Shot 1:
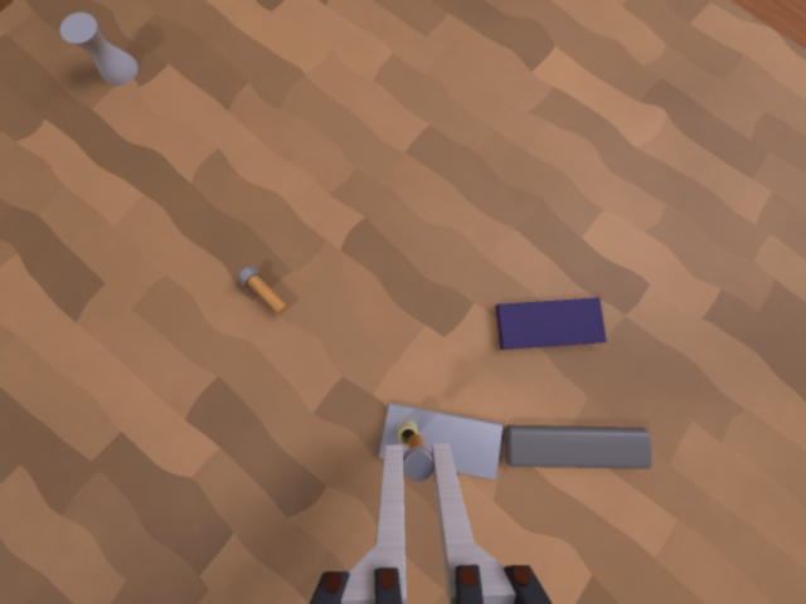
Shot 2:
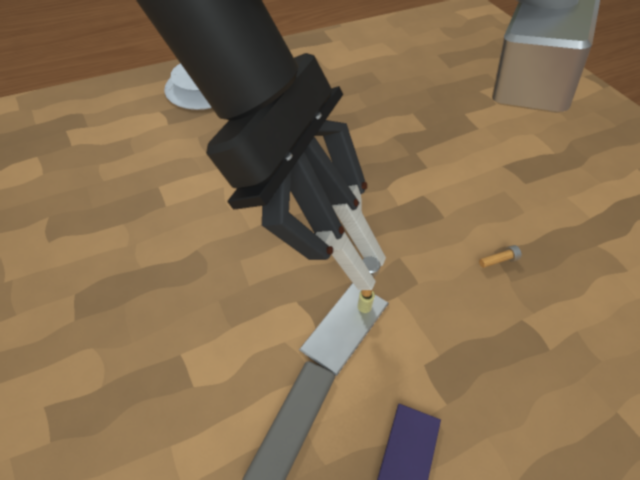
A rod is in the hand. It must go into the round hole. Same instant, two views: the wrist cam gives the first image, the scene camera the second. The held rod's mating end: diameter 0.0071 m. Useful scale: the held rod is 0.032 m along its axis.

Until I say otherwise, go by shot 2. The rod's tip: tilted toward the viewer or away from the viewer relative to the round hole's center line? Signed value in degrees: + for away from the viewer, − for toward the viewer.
-1.7
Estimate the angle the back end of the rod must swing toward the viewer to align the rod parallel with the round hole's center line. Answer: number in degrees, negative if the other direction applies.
1.7
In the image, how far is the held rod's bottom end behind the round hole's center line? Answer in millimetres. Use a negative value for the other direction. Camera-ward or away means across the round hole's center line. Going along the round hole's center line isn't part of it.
-3.4
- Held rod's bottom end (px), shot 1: [415, 441]
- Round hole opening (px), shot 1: [408, 436]
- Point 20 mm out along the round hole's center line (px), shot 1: [409, 447]
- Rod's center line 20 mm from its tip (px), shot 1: [417, 455]
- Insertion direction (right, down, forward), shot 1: [-0.01, 0.15, 0.99]
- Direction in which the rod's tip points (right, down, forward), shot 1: [0.01, 0.10, 0.99]
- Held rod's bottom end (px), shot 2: [366, 292]
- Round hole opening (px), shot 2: [367, 294]
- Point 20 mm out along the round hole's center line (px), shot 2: [370, 278]
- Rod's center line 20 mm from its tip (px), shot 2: [368, 275]
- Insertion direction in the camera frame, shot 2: [-0.03, 0.61, 0.79]
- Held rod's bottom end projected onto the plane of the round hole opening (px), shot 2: [365, 298]
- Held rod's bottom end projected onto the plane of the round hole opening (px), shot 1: [415, 436]
